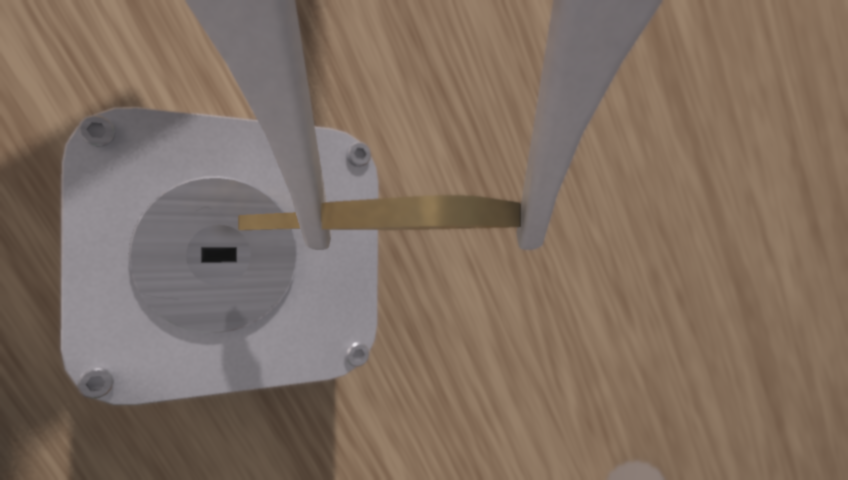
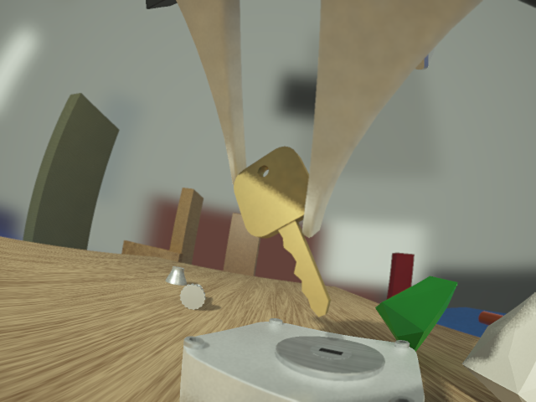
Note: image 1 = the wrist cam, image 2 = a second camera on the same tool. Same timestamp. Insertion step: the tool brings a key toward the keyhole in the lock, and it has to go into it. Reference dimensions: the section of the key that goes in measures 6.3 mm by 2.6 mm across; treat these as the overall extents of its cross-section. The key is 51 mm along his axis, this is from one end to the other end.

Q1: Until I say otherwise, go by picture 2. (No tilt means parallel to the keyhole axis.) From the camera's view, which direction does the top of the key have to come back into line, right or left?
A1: Right
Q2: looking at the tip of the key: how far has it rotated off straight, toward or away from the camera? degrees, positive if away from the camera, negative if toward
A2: -7°
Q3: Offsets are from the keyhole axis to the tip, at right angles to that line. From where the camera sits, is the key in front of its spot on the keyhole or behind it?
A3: in front
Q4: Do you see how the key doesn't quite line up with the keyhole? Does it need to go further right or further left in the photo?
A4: It needs to go further right.
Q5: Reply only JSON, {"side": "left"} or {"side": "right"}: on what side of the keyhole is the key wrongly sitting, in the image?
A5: {"side": "left"}
